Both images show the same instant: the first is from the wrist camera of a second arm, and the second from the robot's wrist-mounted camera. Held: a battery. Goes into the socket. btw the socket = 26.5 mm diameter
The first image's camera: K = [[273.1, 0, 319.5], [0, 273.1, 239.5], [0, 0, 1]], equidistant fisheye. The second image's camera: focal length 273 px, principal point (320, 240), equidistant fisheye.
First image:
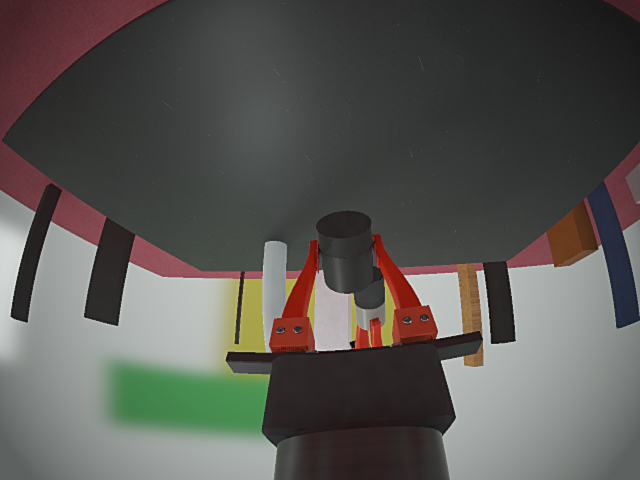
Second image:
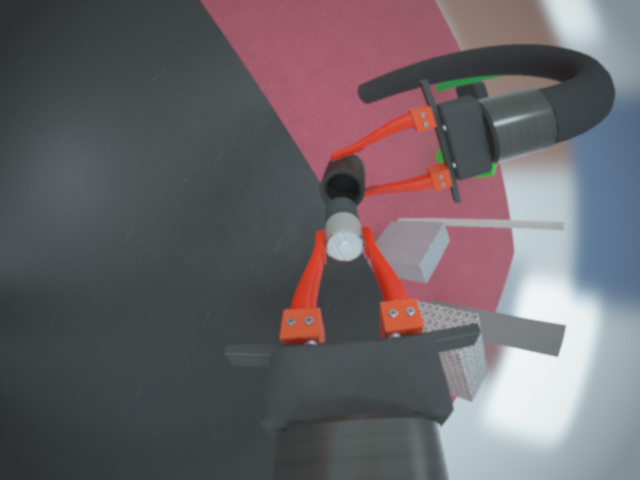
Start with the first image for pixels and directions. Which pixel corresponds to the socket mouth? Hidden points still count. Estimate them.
(348, 277)
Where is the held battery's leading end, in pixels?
(367, 273)
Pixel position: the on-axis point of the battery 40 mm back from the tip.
(370, 312)
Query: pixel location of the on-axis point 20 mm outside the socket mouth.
(350, 296)
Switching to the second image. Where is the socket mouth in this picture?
(342, 190)
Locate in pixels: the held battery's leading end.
(341, 211)
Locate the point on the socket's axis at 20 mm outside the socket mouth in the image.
(340, 202)
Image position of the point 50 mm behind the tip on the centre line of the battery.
(344, 246)
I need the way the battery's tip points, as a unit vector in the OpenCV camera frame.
[0.02, -0.56, 0.83]
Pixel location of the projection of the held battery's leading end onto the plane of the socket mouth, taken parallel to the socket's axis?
(341, 208)
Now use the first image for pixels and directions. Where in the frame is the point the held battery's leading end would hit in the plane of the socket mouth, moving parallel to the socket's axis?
(367, 269)
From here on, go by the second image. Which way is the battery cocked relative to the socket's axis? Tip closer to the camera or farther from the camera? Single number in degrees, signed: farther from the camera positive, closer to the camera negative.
2
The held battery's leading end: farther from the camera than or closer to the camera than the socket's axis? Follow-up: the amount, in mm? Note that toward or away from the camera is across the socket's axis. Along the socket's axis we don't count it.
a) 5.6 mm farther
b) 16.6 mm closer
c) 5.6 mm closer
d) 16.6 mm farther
d
